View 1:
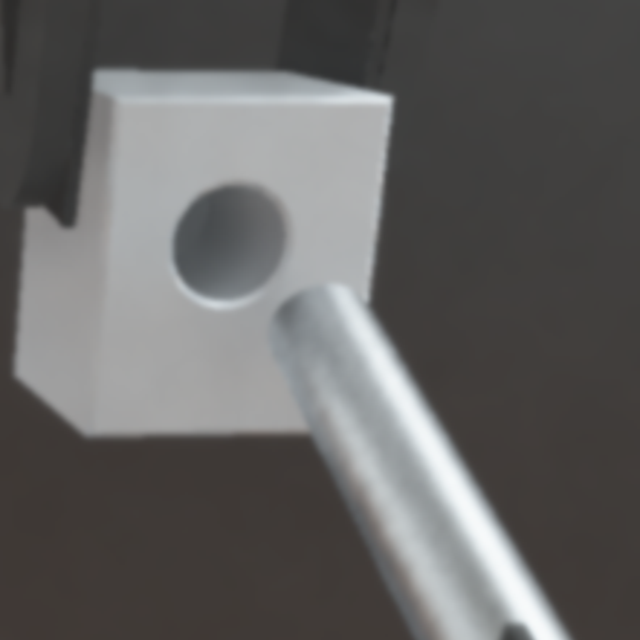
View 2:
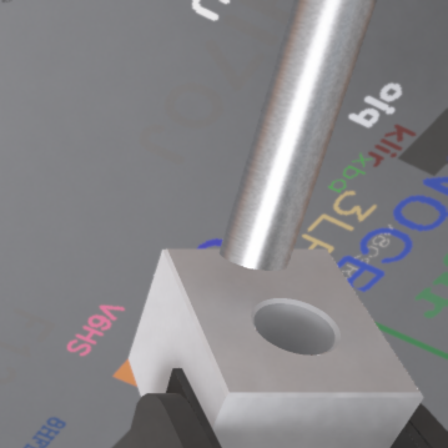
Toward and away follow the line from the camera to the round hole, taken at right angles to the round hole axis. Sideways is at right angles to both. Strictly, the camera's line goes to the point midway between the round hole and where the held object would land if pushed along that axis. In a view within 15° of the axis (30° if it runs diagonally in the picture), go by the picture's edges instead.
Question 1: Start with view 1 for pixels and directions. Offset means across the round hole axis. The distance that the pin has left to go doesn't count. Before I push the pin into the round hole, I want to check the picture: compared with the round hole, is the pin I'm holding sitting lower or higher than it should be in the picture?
lower

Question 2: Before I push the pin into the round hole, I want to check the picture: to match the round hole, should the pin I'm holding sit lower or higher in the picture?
higher

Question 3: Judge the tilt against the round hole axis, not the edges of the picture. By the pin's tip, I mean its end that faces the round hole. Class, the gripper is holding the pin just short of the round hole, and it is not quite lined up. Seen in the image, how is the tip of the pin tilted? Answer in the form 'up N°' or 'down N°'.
up 18°

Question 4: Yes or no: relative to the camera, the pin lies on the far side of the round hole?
Yes

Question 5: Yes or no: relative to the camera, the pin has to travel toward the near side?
Yes

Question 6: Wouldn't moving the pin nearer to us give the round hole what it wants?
Yes
